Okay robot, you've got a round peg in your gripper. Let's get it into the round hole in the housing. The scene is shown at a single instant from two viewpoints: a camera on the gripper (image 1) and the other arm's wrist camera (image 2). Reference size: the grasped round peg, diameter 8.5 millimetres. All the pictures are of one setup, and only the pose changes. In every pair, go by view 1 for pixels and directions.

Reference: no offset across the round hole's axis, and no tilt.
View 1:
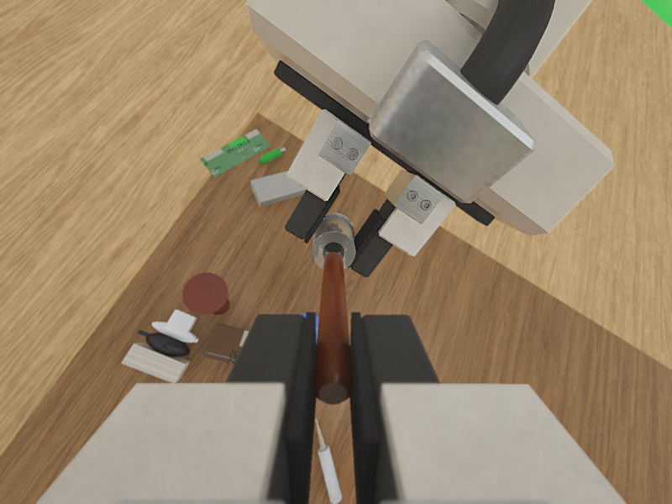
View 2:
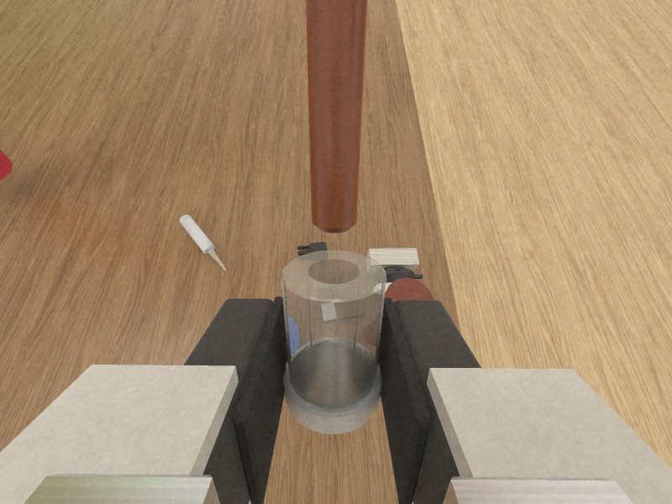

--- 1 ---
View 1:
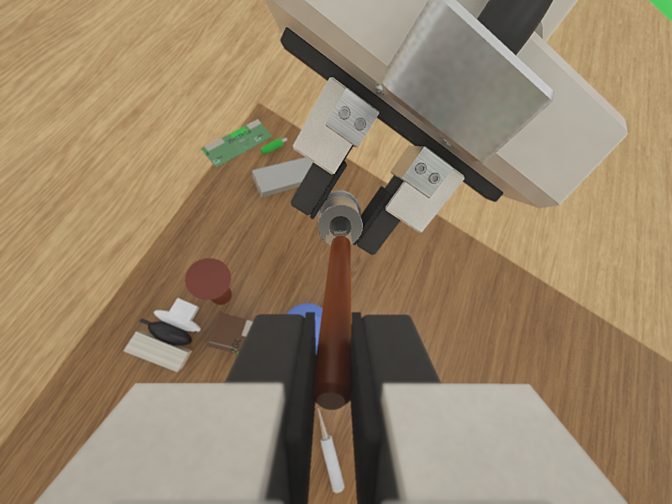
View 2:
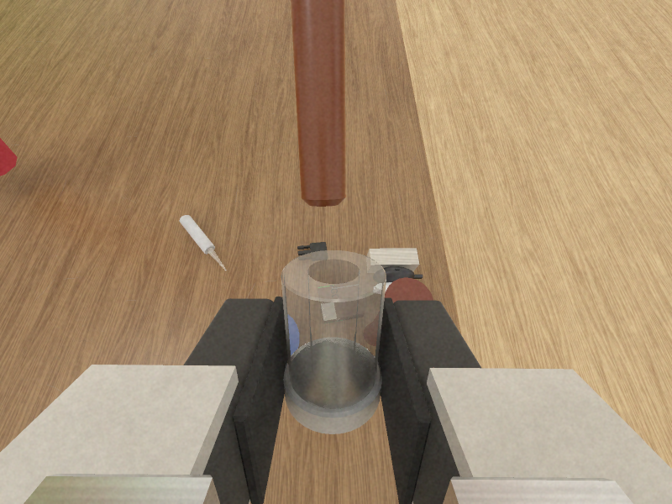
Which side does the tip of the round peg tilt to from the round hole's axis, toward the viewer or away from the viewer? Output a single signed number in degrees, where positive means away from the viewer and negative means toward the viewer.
-7
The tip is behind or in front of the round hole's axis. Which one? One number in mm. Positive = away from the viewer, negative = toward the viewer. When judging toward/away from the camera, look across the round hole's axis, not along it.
3.8
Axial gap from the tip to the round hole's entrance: 12.7 mm

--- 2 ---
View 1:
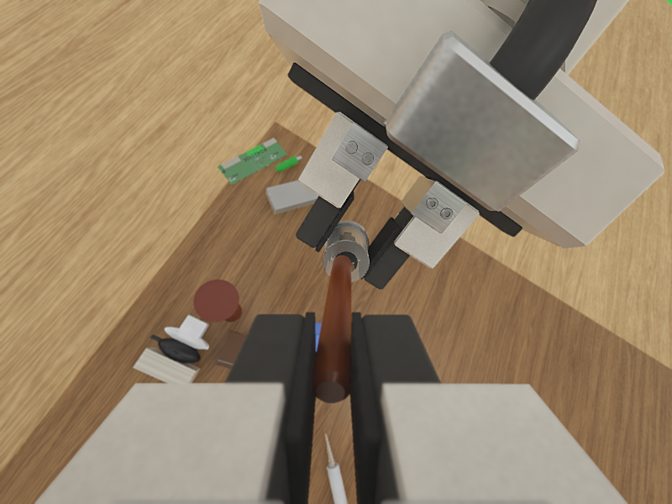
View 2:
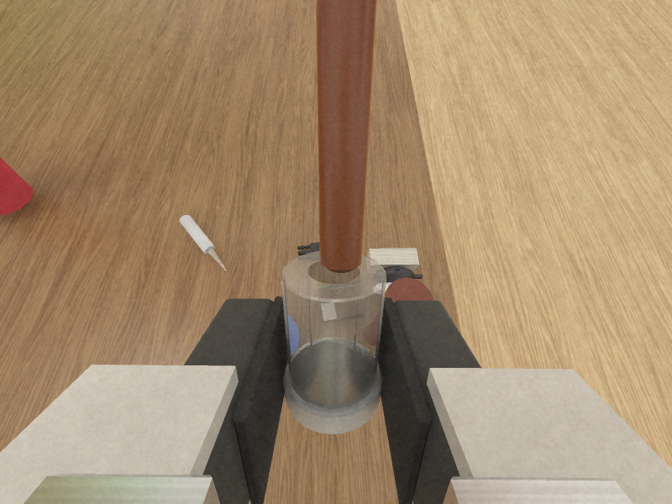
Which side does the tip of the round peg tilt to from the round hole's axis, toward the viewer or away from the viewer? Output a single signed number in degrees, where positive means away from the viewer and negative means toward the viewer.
0
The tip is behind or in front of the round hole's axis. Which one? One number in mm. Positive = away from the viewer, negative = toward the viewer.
0.2
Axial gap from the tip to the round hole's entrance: 0.5 mm

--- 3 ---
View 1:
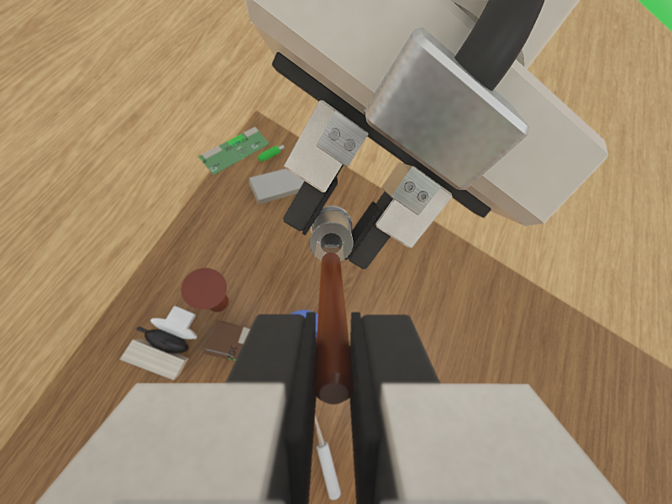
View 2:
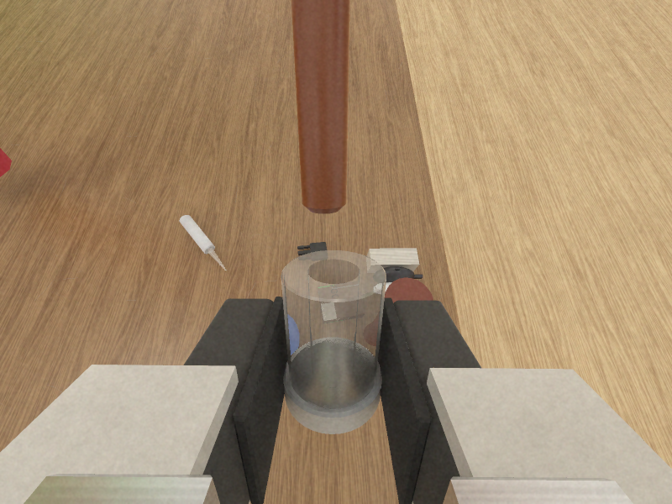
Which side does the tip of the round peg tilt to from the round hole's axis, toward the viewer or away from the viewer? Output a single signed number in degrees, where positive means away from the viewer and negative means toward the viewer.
0
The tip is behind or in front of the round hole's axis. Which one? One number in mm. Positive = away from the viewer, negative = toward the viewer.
3.9
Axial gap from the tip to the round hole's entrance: 11.7 mm

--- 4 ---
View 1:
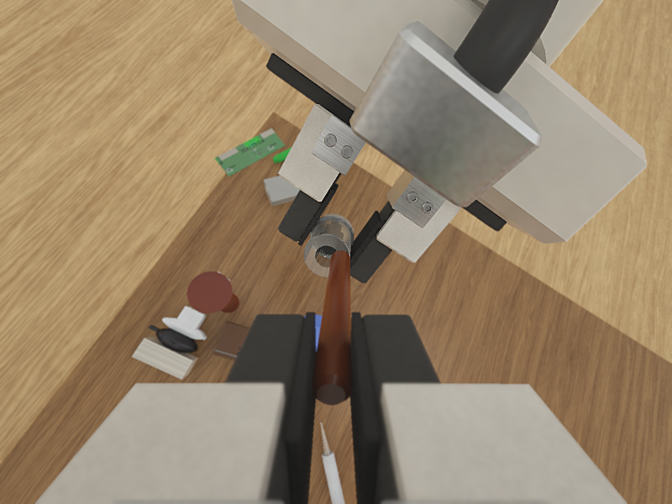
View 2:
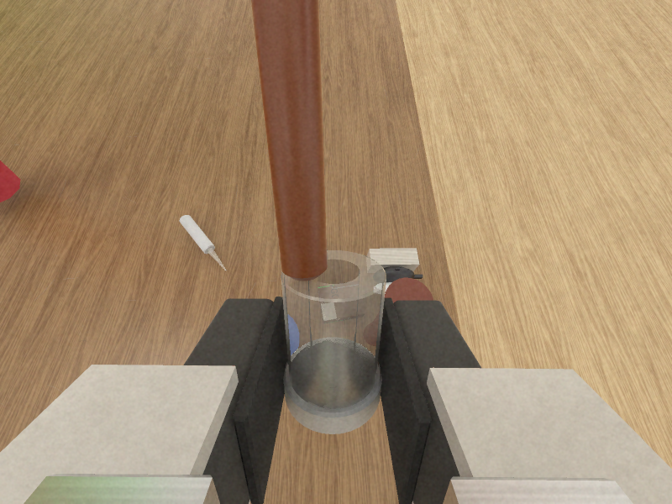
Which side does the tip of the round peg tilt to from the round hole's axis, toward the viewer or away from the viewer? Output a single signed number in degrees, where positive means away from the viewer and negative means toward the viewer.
-1
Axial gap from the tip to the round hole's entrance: 1.2 mm

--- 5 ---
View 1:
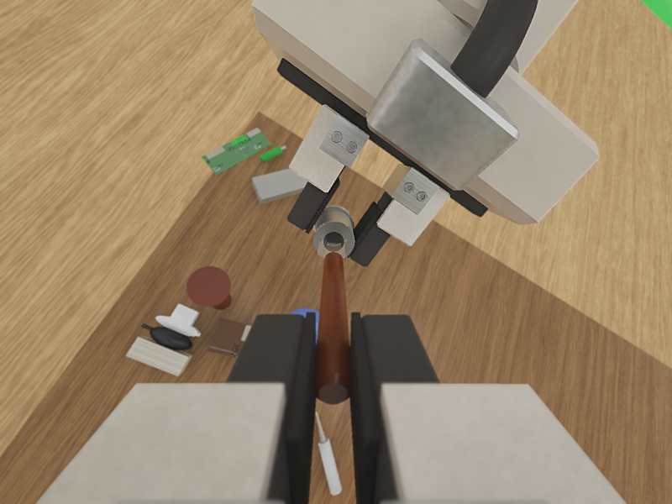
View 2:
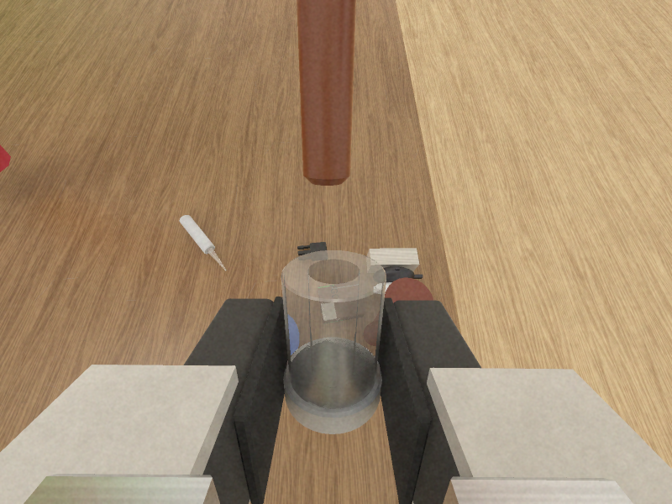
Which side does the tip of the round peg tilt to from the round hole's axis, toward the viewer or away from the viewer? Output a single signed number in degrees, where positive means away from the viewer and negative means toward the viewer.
0
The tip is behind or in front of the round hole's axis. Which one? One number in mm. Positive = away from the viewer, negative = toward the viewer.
2.8
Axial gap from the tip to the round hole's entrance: 17.0 mm
